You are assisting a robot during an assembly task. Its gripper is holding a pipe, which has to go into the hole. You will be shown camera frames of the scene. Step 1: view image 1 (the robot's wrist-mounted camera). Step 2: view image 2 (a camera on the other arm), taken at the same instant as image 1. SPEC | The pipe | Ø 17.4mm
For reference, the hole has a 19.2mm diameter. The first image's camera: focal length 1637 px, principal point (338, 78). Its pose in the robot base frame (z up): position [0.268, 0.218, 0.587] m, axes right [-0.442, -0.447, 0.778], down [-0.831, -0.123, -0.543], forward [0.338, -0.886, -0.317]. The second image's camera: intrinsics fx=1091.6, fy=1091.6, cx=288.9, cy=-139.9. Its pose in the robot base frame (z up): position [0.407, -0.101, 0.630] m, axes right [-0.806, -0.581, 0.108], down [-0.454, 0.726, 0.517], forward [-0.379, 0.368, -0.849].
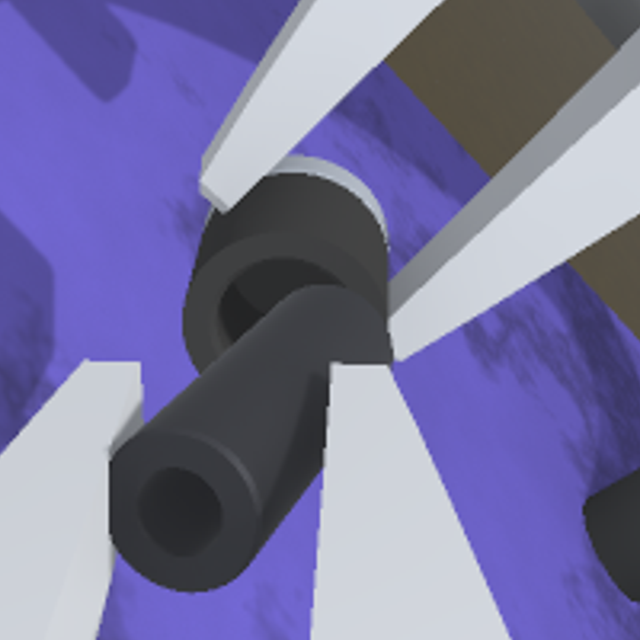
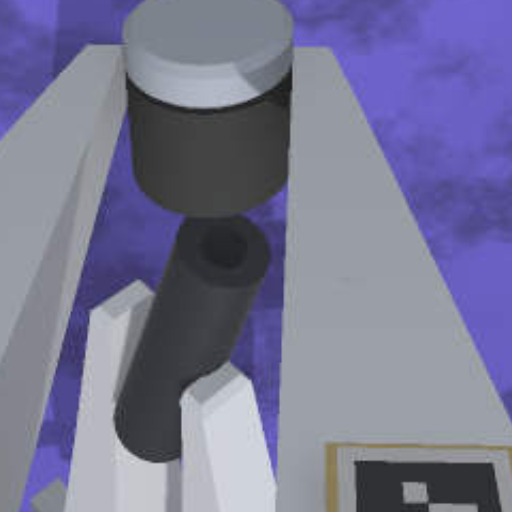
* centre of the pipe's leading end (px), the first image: (328, 349)
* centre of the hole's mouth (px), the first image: (284, 326)
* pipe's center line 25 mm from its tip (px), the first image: (266, 416)
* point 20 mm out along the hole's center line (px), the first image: (275, 400)
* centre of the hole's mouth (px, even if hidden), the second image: (213, 159)
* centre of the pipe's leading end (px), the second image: (223, 246)
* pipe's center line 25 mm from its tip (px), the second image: (189, 335)
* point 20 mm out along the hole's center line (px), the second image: (216, 244)
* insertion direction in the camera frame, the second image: [0.00, -0.90, -0.43]
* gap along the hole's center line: 13.4 mm
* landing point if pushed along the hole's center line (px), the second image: (221, 188)
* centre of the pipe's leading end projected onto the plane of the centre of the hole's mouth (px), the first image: (331, 302)

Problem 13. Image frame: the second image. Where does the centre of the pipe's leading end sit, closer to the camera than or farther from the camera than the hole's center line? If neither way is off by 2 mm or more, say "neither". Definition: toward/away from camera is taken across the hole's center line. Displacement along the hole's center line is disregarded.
closer

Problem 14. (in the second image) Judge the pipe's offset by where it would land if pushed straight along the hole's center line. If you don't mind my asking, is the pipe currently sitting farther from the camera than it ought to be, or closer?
closer

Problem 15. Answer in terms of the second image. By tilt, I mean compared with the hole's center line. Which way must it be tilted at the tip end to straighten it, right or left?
left

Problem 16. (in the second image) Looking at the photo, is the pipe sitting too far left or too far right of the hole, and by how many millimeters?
Too far right, 1.2 mm

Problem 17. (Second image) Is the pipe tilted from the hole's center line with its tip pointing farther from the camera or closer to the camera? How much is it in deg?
5° closer

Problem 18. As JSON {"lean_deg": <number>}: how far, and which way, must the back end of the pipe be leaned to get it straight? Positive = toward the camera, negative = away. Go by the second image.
{"lean_deg": 5}

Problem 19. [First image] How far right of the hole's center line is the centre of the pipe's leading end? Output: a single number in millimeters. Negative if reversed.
6.1

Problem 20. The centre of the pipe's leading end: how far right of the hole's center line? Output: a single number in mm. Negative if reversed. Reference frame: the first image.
6.1
